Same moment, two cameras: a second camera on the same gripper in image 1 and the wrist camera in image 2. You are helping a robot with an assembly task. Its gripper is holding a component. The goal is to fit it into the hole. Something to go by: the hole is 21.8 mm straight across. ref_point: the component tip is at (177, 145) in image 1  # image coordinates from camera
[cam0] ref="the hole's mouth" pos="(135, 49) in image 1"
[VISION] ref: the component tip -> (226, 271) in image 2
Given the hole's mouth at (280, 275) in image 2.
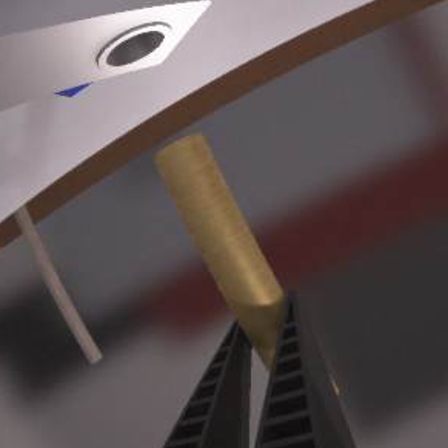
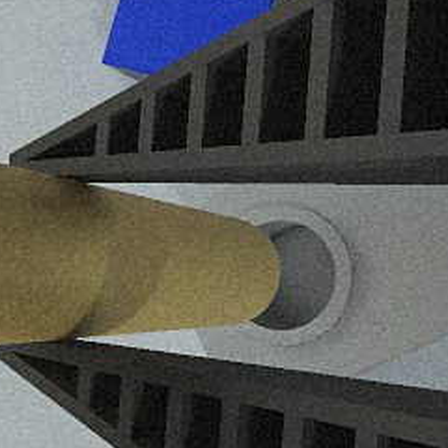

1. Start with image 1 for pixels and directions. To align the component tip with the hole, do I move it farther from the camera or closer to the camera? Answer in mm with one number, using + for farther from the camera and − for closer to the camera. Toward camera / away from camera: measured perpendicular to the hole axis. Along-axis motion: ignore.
0.3
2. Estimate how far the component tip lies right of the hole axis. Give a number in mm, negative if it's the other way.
-0.2
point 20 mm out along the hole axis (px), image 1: (157, 99)
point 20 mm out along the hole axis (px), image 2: (252, 273)
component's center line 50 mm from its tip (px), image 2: (108, 262)
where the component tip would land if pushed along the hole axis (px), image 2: (281, 275)
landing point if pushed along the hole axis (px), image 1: (134, 48)
